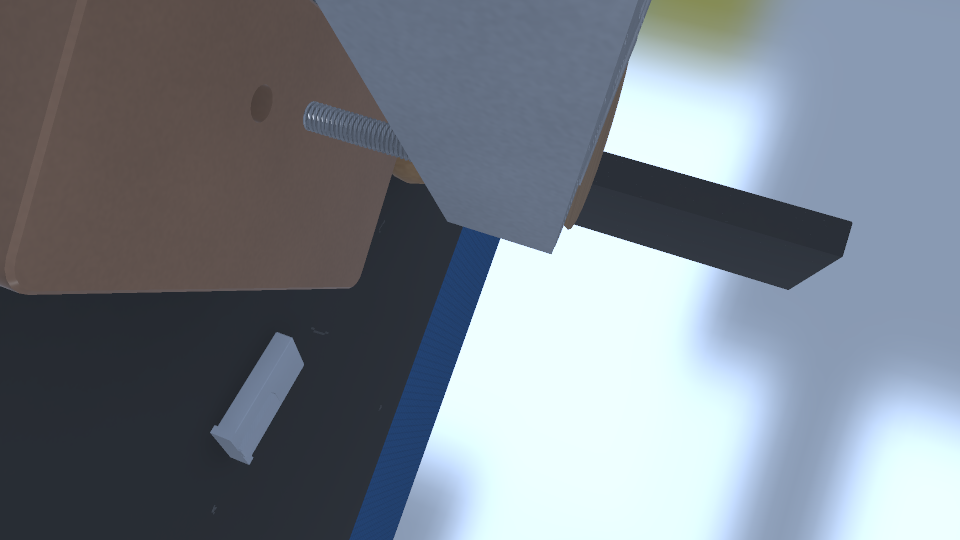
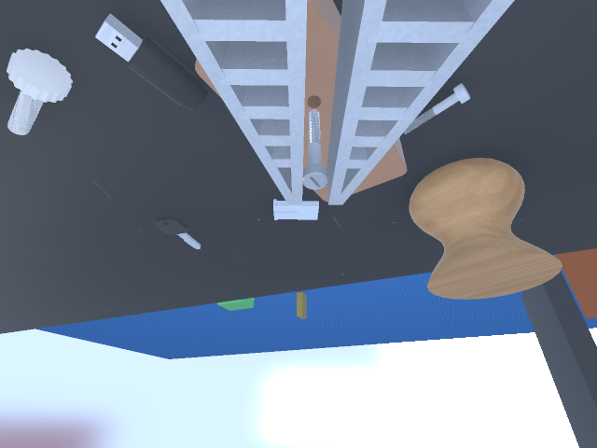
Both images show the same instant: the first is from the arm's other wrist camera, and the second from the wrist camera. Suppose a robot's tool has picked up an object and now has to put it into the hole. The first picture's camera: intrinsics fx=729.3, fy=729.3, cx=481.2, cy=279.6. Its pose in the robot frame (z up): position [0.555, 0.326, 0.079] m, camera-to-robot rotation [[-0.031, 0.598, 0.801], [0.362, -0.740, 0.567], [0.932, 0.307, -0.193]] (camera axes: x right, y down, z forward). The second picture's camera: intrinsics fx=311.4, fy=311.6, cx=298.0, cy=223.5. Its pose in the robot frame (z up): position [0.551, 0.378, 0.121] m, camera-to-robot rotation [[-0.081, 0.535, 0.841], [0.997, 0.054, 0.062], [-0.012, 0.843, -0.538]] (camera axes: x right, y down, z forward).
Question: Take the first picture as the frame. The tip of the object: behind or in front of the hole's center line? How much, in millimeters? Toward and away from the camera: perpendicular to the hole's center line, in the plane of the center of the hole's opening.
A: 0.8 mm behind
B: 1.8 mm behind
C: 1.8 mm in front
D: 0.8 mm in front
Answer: D
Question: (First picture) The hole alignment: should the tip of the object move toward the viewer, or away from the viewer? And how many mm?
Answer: 0.8 mm away
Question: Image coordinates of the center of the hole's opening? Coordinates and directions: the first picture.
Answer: (261, 103)
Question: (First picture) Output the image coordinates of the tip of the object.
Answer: (310, 115)
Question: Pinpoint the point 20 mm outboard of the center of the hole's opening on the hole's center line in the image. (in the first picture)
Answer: (398, 144)
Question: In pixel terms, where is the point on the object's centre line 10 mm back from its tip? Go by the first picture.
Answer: (379, 136)
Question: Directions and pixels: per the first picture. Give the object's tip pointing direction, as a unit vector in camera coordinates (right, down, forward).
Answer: [-0.93, -0.31, 0.19]
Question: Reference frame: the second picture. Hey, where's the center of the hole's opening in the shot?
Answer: (314, 101)
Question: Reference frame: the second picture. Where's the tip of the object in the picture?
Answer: (313, 114)
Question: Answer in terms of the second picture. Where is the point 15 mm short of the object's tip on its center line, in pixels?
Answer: (314, 145)
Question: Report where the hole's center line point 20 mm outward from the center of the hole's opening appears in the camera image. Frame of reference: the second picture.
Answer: (315, 141)
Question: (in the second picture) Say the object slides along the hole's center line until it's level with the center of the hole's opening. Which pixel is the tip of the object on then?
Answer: (313, 99)
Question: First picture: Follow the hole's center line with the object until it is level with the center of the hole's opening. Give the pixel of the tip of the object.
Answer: (259, 100)
